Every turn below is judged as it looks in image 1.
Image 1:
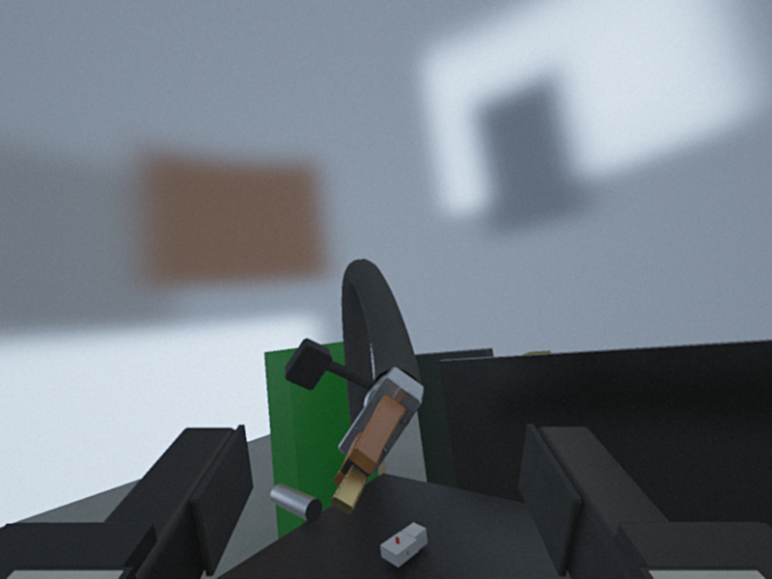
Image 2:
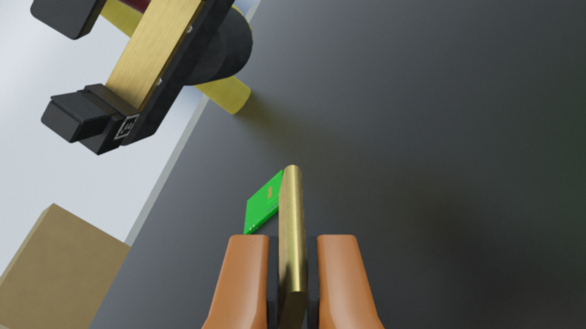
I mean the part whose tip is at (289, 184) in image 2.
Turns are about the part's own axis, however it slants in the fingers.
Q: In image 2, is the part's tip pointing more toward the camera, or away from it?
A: away
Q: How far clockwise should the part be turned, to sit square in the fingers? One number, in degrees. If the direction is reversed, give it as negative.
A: 10.1
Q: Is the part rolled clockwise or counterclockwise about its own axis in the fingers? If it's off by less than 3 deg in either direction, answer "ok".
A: counterclockwise
